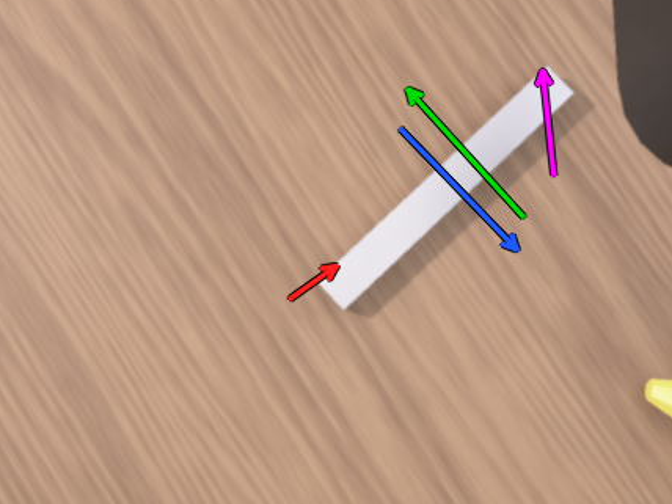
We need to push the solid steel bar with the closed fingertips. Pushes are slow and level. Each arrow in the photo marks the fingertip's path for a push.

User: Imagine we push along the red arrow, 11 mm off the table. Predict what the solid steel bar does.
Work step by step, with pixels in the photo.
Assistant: The push goes from (290, 298) to (336, 266).
In the photo, it goes mostly right.
The center of mass is at (445, 188).
The push's line passes through the center of mass.
Pushing right, through the center of mass, slides it with almost no turn.
Answer: It slides along with almost no turn.
